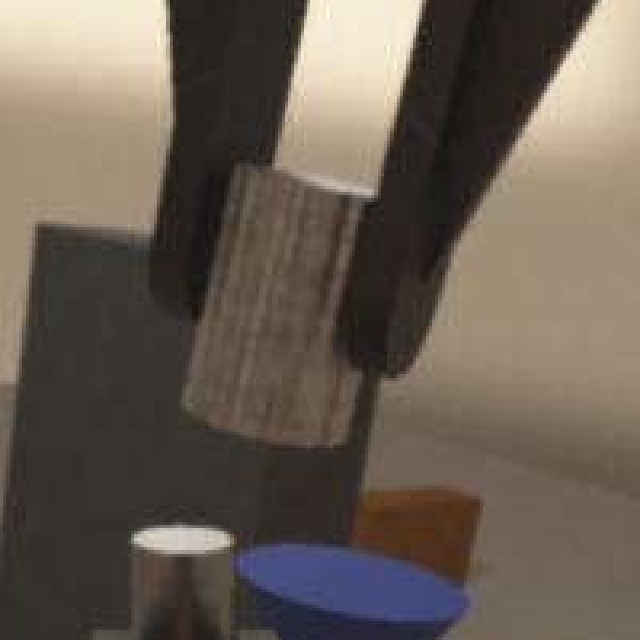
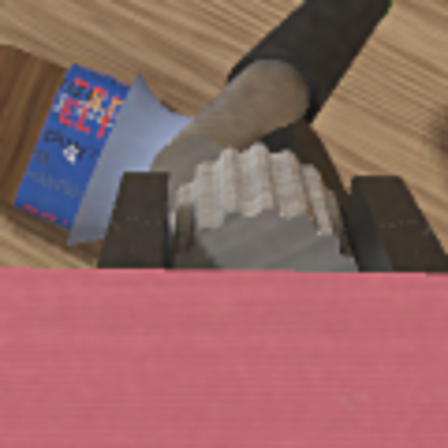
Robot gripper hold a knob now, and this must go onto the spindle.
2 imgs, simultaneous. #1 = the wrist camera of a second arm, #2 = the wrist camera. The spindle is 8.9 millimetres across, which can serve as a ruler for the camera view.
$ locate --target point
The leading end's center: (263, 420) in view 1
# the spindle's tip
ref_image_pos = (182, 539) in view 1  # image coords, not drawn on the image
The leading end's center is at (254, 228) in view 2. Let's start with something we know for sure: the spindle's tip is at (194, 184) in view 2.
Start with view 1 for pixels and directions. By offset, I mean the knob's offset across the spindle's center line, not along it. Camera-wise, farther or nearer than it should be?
Nearer

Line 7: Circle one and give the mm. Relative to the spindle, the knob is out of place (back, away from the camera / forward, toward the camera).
Forward, toward the camera, 3.2 mm

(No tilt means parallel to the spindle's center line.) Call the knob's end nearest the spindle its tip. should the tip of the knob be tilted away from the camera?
no

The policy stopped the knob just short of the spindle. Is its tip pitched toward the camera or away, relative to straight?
Its tip is pitched away from the camera.
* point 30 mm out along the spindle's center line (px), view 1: (186, 200)
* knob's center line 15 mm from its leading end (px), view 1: (303, 247)
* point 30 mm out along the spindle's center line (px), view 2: (108, 284)
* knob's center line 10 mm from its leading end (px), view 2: (258, 263)
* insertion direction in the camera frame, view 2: [0.17, -0.13, 0.98]
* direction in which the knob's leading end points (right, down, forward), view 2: [-0.03, -0.13, 0.99]
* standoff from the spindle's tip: 11.6 mm
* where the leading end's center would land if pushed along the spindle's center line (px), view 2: (277, 194)
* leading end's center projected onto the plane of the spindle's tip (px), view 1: (260, 550)

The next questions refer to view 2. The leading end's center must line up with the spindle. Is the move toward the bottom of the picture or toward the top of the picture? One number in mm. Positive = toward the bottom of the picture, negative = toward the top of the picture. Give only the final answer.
-0.6
